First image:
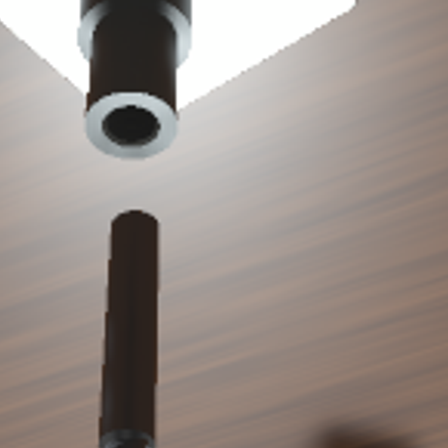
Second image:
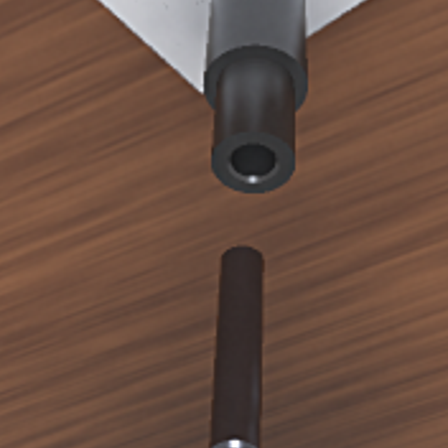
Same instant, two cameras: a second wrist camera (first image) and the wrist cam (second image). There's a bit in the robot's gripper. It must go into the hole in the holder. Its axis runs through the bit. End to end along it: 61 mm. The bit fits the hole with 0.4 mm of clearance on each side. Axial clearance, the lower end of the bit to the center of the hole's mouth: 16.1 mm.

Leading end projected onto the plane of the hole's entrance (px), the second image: (245, 167)
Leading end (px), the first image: (135, 223)
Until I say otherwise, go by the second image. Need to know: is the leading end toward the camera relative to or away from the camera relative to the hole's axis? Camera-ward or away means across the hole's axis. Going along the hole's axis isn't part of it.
Away
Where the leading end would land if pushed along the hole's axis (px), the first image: (139, 121)
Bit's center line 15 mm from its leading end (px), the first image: (131, 336)
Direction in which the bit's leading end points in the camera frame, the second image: [0.00, -0.60, 0.80]
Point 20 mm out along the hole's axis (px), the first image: (125, 255)
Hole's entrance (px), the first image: (131, 126)
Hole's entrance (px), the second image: (253, 163)
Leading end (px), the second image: (242, 257)
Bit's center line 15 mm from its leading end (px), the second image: (238, 358)
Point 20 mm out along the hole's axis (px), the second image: (249, 277)
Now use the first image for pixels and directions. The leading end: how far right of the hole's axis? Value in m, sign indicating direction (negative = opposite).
0.0010
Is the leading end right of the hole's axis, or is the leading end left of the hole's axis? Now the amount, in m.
0.0010 m right
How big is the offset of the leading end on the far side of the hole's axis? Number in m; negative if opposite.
-0.0009
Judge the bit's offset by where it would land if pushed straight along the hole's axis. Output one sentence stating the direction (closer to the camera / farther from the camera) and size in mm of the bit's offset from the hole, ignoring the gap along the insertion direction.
The bit is 0.9 mm closer to the camera.
